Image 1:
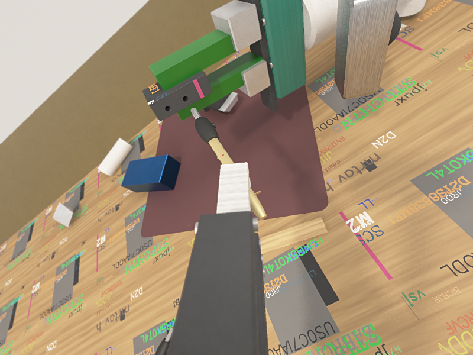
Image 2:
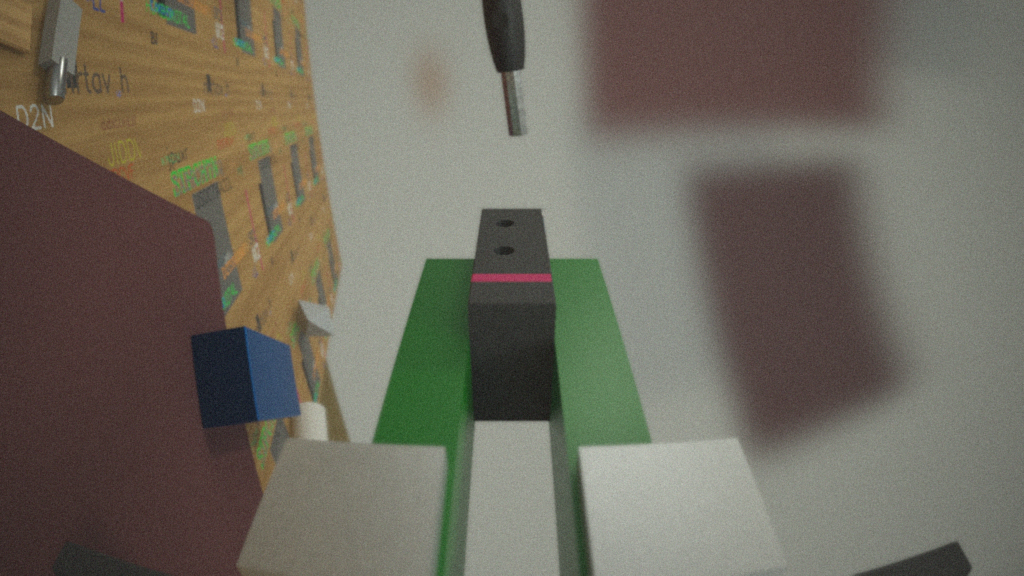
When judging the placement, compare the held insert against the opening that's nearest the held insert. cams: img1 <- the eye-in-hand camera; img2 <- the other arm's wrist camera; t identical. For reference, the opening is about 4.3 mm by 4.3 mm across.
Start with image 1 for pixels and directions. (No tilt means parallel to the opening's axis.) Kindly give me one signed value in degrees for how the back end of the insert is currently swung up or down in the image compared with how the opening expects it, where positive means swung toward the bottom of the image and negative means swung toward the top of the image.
+7.1°
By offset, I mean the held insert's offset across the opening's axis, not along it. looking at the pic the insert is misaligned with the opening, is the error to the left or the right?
to the left
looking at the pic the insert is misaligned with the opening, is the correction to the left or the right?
to the right
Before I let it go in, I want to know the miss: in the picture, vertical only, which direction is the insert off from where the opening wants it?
Up
